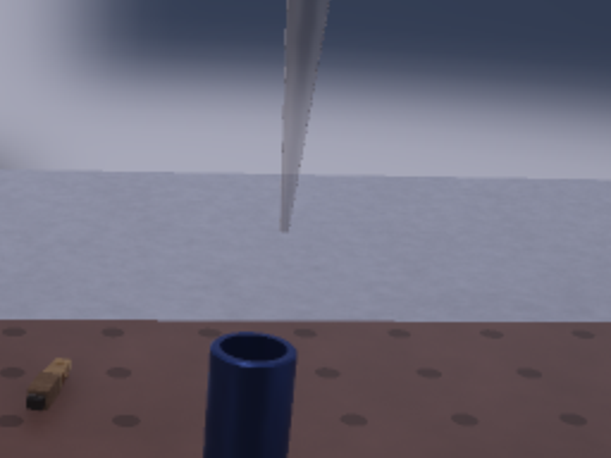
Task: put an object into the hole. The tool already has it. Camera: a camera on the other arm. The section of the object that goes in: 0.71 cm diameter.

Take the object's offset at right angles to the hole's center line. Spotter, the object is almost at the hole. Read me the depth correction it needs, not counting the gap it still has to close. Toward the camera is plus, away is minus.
-4 mm

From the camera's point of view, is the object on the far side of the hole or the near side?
The near side

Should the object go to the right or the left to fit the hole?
It should go to the left.

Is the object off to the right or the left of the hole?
It's off to the right.
